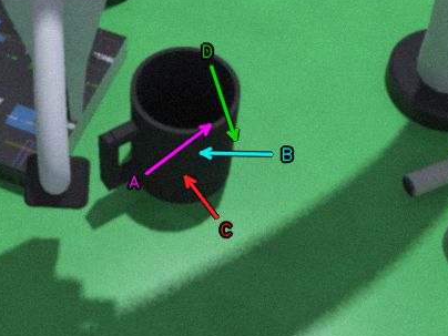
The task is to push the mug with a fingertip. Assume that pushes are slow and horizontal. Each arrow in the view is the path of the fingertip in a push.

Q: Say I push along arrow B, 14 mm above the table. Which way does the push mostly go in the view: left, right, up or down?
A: left

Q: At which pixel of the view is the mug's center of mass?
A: (175, 135)

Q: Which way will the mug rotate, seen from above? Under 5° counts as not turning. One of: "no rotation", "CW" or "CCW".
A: no rotation
